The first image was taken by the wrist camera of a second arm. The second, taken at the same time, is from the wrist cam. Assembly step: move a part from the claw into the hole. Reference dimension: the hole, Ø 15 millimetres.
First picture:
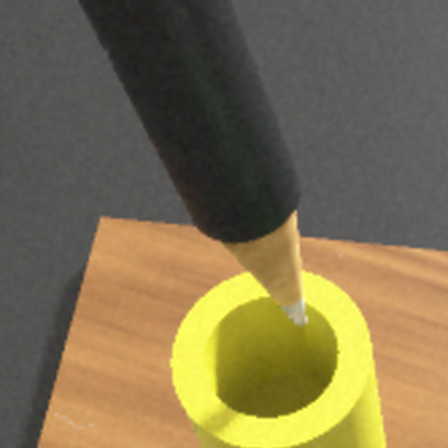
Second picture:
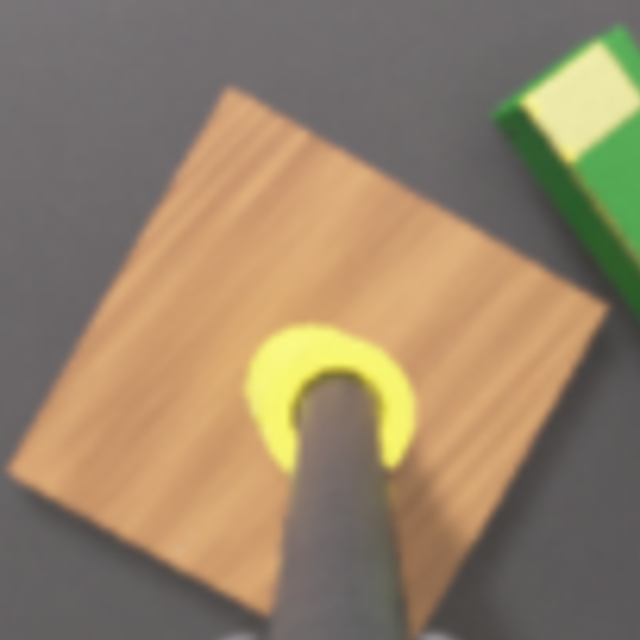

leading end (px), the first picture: (300, 321)
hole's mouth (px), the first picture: (271, 355)
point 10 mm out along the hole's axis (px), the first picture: (259, 314)
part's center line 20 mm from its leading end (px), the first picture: (253, 215)
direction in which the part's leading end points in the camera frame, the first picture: [0.13, 0.51, 0.85]
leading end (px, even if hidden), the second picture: (339, 390)
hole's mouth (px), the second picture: (338, 414)
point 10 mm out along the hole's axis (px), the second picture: (346, 422)
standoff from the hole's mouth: 4 mm
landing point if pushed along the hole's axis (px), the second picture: (336, 387)
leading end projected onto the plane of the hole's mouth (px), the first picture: (305, 339)
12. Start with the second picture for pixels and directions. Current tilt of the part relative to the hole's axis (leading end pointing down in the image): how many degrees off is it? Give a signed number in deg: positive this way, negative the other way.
-4.9
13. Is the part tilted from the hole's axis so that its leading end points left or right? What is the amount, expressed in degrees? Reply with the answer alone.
6.5° right
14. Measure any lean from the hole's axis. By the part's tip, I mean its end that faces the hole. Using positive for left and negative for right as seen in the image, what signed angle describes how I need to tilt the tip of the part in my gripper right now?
6.5°
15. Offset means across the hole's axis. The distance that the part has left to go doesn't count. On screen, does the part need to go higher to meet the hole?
No
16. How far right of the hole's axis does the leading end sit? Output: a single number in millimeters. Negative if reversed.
0
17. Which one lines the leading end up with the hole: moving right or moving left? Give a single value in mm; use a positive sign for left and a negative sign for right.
0
